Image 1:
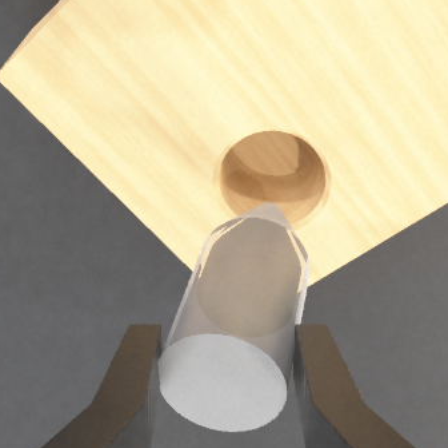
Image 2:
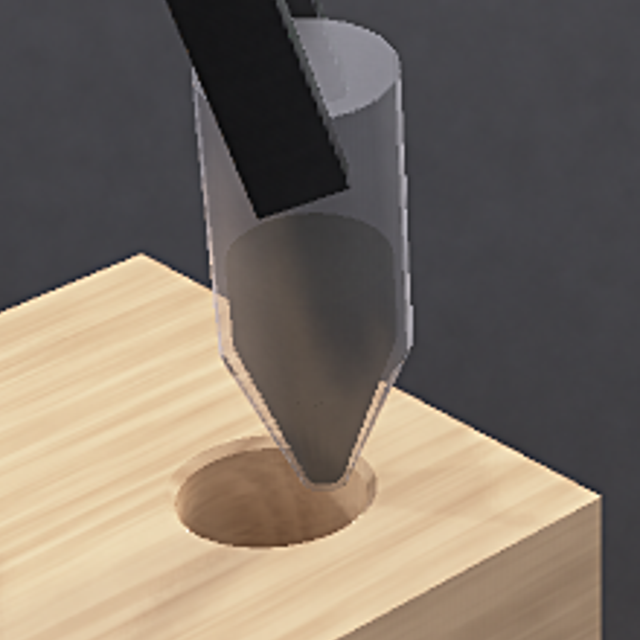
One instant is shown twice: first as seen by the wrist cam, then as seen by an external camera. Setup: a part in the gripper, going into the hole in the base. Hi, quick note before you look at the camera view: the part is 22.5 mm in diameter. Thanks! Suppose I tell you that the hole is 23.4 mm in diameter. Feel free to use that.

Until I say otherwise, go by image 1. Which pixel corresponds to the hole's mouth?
x=271, y=183
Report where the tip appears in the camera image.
x=269, y=213
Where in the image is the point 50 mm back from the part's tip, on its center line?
x=227, y=363
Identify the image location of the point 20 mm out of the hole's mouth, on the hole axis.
x=267, y=234
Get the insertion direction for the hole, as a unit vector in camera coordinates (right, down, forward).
[0.09, -0.67, 0.74]
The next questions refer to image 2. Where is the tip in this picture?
x=325, y=478
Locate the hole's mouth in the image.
x=270, y=489
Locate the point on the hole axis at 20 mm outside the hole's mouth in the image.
x=259, y=344
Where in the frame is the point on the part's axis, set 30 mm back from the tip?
x=310, y=268
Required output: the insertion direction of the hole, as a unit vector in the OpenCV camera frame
[0.03, 0.83, 0.56]
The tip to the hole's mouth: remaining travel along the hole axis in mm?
1 mm
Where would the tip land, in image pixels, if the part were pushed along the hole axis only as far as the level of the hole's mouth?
x=325, y=487
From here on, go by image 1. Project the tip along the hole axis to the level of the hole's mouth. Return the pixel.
x=269, y=210
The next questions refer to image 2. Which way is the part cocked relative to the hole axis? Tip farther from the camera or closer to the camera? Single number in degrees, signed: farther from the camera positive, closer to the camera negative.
+6
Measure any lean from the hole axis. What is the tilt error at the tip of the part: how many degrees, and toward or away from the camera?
6° away from the camera
